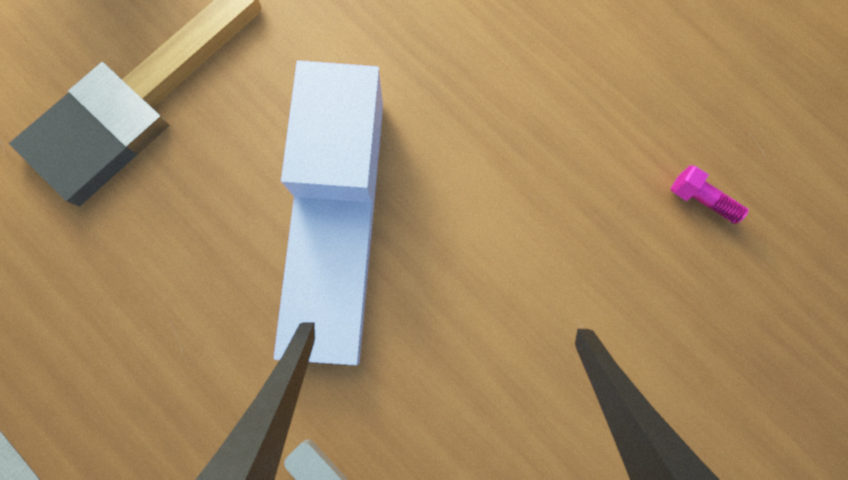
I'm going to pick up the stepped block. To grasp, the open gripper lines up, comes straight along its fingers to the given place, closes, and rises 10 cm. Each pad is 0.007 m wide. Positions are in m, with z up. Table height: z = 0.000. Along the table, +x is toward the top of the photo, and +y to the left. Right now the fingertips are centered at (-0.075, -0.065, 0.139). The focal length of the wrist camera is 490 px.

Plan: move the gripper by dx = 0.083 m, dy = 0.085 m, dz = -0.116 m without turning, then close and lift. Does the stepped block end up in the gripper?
No

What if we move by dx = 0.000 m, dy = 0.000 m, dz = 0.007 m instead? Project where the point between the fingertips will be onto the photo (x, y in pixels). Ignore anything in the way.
(447, 332)

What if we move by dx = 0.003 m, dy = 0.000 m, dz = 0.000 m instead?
(445, 322)

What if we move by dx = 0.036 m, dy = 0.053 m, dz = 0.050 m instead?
(207, 154)

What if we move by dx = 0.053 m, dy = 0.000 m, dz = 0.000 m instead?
(444, 162)

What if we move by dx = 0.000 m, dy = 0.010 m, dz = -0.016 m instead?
(411, 333)

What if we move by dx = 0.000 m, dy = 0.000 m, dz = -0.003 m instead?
(445, 332)

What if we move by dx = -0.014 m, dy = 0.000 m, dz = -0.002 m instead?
(446, 380)

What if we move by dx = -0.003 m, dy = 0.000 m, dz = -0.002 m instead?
(445, 344)
